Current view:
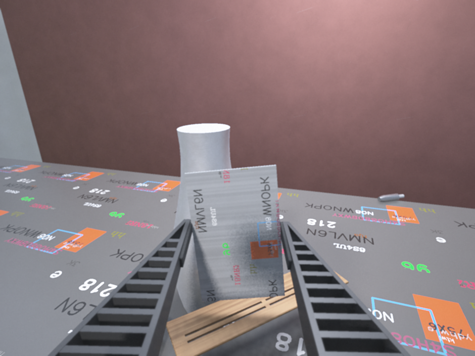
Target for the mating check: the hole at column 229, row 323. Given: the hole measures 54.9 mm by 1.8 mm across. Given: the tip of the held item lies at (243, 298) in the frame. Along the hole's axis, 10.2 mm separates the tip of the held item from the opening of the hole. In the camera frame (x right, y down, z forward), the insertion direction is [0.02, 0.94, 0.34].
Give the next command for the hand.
Swing the held item's upper end 4 degrees to the right and 8 degrees nearer to the camera, pivoting on its tip. Twist it 29 degrees anticlockwise, as seen from its upper end. Move the held item 9.6 mm to the left and 9.5 mm nearer to the camera. Then slide it straight in.

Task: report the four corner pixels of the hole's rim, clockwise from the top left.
(187, 340), (264, 306), (265, 307), (188, 343)

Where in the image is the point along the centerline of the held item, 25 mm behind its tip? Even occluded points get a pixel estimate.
(239, 263)

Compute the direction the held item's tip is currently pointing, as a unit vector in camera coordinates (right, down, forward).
[0.10, 0.97, 0.21]

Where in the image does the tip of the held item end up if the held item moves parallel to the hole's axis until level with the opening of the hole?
(243, 310)
